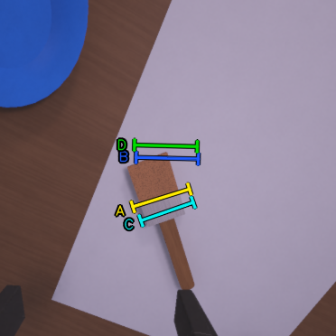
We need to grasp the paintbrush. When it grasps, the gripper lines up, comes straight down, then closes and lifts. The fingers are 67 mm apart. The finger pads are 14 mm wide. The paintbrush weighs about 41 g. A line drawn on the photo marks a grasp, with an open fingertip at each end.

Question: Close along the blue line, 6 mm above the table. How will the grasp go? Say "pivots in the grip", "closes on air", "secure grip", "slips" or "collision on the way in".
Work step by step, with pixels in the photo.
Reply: Open fingertips: (136, 157) and (198, 158)
Way in: a finger hits the paintbrush at (135, 165).
Answer: collision on the way in
